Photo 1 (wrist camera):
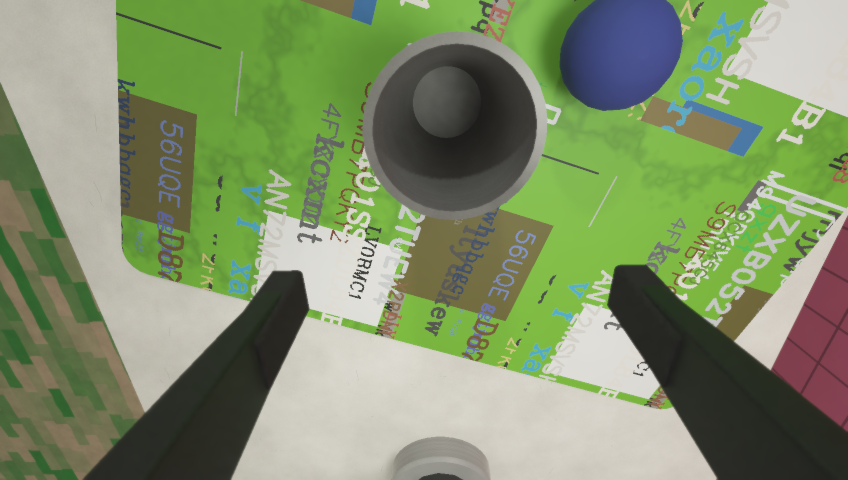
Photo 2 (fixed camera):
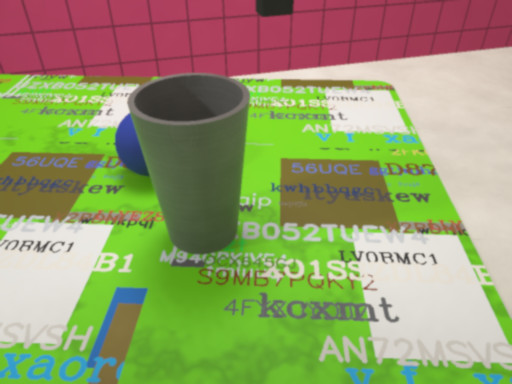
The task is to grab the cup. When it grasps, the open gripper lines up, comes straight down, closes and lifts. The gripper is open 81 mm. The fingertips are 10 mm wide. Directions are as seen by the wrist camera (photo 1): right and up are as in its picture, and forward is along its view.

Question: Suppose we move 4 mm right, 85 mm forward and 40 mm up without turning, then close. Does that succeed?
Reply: No.

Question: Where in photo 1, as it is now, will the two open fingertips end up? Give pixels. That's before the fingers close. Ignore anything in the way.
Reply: (365, 186) and (533, 182)

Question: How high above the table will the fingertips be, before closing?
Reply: 53 mm

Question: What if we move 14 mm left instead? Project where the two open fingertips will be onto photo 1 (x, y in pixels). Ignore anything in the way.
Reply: (255, 290) and (557, 286)

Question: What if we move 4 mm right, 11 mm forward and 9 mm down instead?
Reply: (330, 314) and (603, 311)

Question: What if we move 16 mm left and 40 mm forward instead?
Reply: (295, 276) and (513, 273)

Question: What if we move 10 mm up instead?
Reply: (306, 254) and (609, 248)
